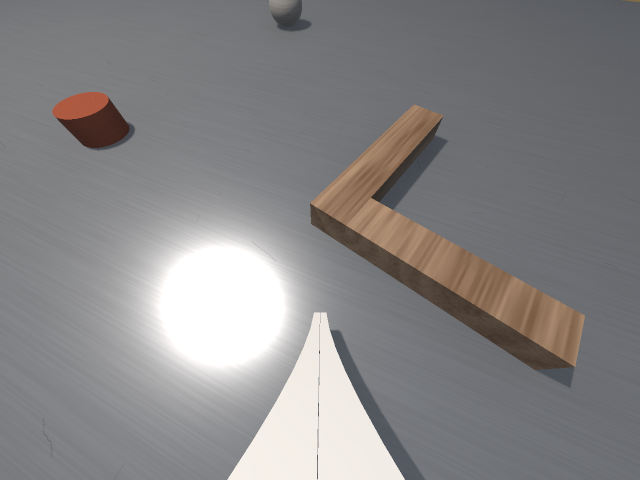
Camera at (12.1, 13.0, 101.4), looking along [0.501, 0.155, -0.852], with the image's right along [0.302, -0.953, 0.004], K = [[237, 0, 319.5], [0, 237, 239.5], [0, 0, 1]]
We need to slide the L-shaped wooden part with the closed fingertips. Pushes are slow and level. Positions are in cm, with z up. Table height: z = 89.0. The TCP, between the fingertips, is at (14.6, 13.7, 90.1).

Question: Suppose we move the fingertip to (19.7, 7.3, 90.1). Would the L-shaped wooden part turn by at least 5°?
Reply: Yes.

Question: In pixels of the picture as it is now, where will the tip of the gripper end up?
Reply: (464, 264)

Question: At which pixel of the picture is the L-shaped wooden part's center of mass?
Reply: (406, 206)

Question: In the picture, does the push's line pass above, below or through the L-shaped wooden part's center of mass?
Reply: Below it

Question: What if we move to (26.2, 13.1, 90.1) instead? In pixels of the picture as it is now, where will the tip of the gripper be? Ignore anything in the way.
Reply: (377, 161)

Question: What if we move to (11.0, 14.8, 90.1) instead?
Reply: (265, 401)

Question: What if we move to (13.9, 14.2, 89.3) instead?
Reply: (304, 336)

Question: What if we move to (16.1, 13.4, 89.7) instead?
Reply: (334, 296)

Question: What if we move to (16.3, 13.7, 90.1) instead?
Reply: (330, 286)

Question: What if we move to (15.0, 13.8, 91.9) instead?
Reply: (320, 301)
